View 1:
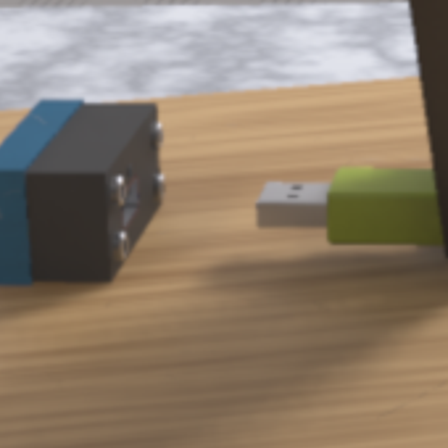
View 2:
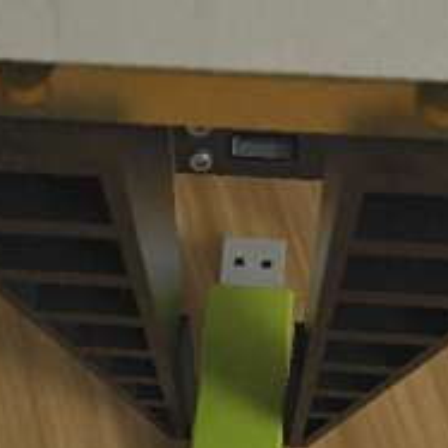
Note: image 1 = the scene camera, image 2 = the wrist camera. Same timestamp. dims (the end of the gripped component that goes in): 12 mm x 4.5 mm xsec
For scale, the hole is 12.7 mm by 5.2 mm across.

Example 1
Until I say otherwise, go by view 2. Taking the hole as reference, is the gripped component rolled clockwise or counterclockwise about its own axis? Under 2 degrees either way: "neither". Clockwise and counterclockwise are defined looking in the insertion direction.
neither

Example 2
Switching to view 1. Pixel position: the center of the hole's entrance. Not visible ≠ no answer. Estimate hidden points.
[130, 202]

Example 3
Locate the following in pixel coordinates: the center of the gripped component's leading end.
[261, 204]

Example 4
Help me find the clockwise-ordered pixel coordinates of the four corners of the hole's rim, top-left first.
[136, 177], [138, 206], [123, 228], [122, 197]

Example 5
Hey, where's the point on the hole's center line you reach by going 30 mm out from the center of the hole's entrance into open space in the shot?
[305, 204]

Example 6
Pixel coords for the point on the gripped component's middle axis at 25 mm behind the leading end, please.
[410, 206]

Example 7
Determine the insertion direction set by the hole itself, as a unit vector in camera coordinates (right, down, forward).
[-0.98, -0.04, 0.17]

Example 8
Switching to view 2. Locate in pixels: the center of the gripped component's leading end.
[254, 244]

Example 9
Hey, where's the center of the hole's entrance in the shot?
[263, 147]

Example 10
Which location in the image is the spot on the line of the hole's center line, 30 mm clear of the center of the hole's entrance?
[251, 278]

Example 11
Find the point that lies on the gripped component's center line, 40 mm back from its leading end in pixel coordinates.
[237, 434]

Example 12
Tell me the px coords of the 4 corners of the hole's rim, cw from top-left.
[232, 135], [295, 139], [293, 158], [232, 155]

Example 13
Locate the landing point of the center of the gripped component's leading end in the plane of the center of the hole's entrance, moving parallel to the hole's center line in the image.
[263, 148]

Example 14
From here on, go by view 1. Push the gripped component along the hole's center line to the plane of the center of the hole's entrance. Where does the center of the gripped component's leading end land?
[130, 203]

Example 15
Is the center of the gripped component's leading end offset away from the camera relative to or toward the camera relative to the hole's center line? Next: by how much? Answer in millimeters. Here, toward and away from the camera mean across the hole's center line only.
away, 0.1 mm

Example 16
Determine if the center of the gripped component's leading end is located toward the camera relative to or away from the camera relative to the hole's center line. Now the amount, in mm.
away, 0.1 mm
